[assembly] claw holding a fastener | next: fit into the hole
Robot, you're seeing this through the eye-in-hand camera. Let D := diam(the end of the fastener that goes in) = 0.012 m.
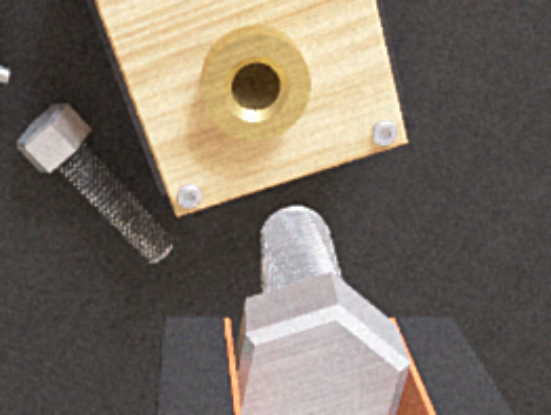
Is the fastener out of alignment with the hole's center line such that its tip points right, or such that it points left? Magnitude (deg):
Right, 2°
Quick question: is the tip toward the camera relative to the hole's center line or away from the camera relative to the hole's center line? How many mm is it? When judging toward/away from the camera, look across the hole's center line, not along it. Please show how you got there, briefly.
Tip at (294, 238), hole at (256, 89)
Gap along the axis ≈ 76.7 mm
Pushed straight in, it lands at (255, 101)
Its miss has a component of 10.8 px away from the camera
Scale that way ≈ 3.87 px/mm
Offset = 10.8 / 3.87 = 2.8 mm
Answer: Away, 2.8 mm
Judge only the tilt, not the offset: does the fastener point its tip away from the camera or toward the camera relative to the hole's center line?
Away
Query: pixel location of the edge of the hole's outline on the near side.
(249, 65)
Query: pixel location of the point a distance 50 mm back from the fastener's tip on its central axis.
(313, 364)
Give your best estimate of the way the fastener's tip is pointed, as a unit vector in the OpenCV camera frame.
[0.09, -0.36, 0.93]
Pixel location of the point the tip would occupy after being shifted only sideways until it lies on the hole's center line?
(297, 222)
